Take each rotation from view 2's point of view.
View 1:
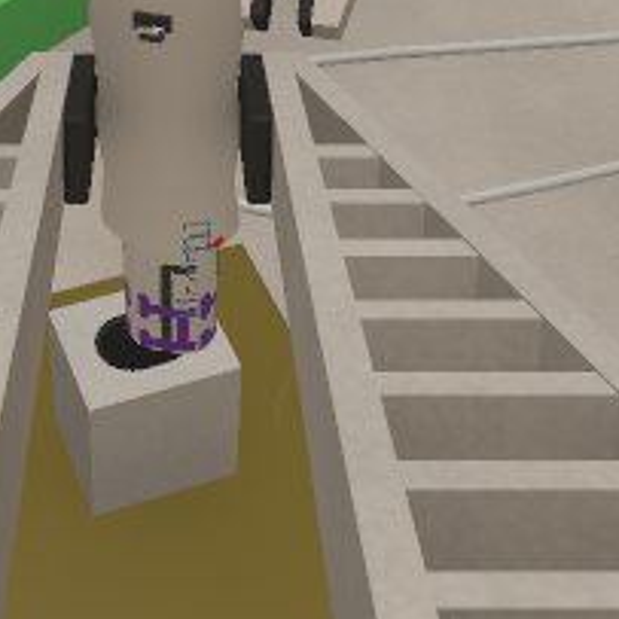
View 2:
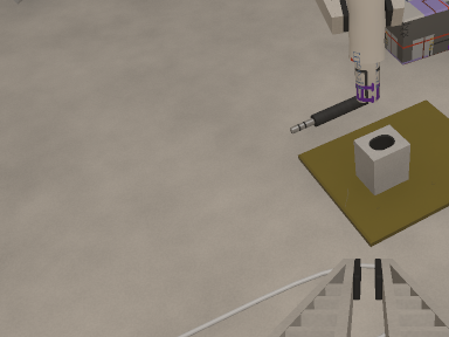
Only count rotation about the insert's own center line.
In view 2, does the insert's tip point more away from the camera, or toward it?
away
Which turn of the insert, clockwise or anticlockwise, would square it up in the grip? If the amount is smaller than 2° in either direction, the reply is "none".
anticlockwise
